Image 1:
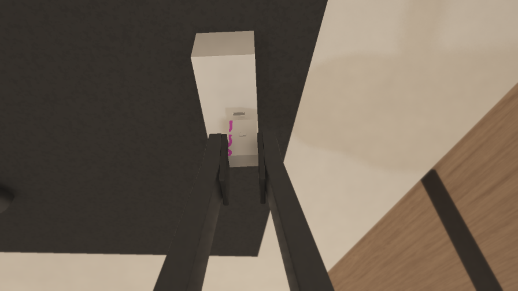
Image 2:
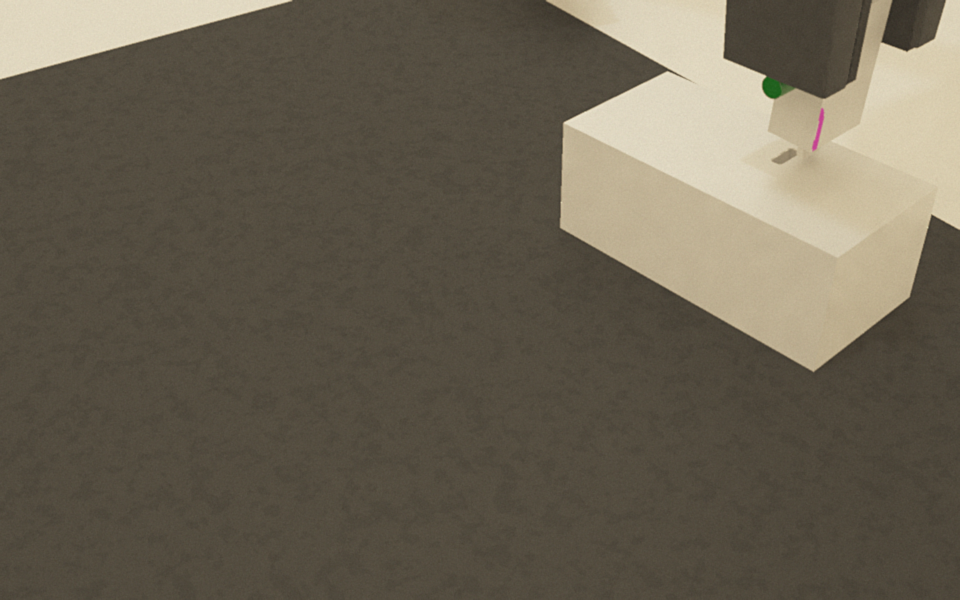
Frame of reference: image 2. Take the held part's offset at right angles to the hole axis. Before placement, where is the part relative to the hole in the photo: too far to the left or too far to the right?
It's too far to the right.
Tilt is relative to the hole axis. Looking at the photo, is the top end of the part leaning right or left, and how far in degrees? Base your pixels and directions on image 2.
Right, 2.3°
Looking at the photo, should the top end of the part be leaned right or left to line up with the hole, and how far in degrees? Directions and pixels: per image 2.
Left, 2.3°
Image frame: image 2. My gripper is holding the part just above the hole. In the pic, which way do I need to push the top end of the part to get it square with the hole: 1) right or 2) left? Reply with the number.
2
